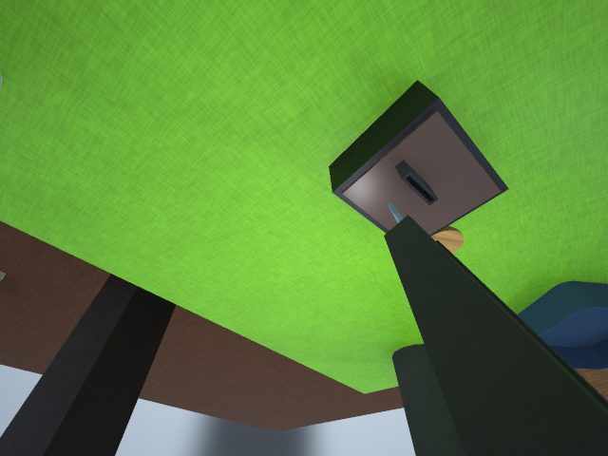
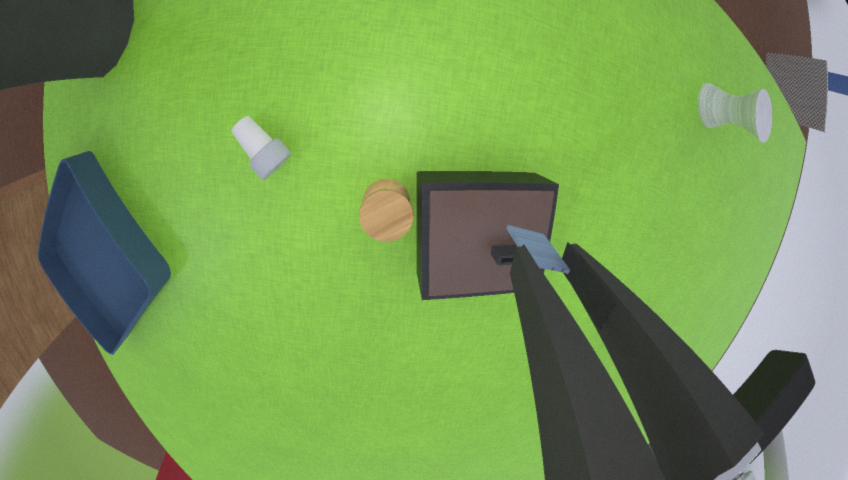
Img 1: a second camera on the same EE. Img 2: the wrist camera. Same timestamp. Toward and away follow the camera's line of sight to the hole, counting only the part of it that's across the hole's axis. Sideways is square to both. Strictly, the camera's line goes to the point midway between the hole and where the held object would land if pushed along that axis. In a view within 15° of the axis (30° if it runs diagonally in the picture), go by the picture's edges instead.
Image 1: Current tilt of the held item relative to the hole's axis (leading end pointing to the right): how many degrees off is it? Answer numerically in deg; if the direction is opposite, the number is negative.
-10
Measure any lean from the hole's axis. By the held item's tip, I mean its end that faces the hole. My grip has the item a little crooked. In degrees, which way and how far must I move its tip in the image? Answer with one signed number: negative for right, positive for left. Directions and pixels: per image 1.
-10°
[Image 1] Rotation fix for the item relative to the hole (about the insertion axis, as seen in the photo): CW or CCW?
CCW
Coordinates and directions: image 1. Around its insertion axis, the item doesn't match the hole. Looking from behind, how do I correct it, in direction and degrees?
Counter-clockwise by 16°
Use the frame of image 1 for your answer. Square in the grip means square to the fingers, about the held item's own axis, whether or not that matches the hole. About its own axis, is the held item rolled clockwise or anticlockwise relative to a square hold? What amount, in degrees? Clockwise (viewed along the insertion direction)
clockwise, 16°
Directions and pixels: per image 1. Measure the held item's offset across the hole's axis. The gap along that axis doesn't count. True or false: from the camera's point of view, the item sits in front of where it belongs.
False
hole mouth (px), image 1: [420, 189]
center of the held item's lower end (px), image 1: [396, 216]
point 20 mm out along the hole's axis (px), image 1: [433, 212]
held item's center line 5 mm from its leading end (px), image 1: [399, 221]
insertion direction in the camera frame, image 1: [0.00, -0.67, 0.74]
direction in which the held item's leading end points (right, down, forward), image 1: [-0.11, -0.57, 0.82]
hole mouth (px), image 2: [521, 259]
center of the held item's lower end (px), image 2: [525, 230]
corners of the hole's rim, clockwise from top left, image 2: [501, 258], [540, 256], [539, 260], [501, 262]
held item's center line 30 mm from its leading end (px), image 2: [549, 265]
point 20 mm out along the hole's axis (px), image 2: [535, 277]
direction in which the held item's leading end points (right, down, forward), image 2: [-0.11, -0.57, 0.82]
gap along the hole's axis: 4.3 mm
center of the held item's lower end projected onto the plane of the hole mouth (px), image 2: [522, 228]
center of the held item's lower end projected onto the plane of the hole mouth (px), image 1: [394, 212]
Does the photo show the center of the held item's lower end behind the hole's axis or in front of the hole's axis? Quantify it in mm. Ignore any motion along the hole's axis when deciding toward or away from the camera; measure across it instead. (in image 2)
in front, 14.9 mm
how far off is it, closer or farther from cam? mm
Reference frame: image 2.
closer, 14.9 mm
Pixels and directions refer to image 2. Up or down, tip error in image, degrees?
Up 7°
